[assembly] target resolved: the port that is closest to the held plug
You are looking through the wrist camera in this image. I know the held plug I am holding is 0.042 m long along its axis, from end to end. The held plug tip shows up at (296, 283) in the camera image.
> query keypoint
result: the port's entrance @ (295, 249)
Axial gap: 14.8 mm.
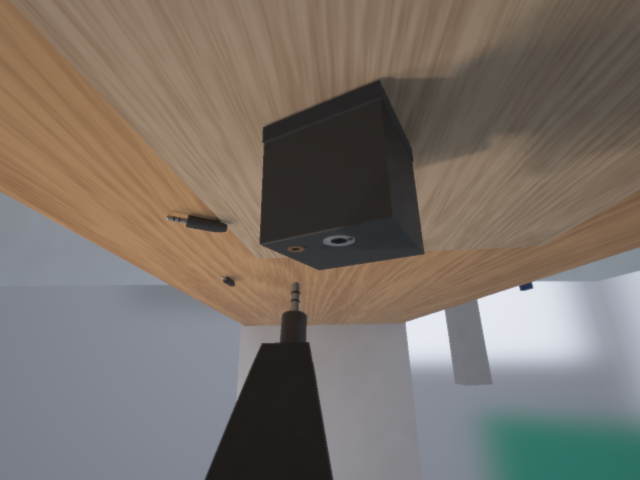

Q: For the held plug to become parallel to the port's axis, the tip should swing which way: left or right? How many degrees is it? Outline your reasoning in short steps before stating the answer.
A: Tip at (296, 283)
20 mm back along its center line: (293, 331)
If it were straight, that would be at (296, 336)
The difference has a component of 2.4 px left
At about 2.77 px/mm, that's 2.4 / 2.77 = 0.9 mm
Its rear end leans asin(0.9 / 20) = 3° that way, so its tip points right
Answer: 3° left
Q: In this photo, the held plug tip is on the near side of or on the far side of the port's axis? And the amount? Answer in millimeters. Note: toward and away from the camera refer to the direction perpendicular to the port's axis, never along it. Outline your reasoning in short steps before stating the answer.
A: Tip at (296, 283), port at (295, 249)
Gap along the axis ≈ 14.8 mm
Pushed straight in, it lands at (296, 247)
Its miss has a component of 1.4 px to the near side
Scale that way ≈ 0.76 px/mm
Offset = 1.4 / 0.76 = 1.8 mm
Answer: 1.8 mm to the near side
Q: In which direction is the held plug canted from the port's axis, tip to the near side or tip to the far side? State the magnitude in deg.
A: 21° to the far side
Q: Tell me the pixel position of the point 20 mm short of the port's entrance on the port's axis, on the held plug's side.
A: (295, 297)
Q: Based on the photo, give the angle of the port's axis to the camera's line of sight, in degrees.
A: 72
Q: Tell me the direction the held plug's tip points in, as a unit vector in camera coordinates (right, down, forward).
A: [0.00, -0.76, 0.65]
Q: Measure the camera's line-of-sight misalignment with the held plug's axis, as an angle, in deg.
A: 57
